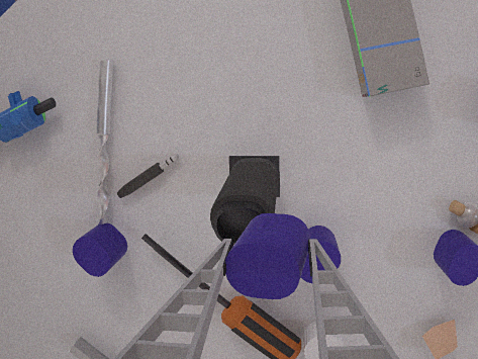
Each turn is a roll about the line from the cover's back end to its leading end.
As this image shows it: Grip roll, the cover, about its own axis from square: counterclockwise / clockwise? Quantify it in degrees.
0 deg
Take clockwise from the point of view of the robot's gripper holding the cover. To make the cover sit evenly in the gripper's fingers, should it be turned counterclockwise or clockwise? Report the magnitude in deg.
0 deg
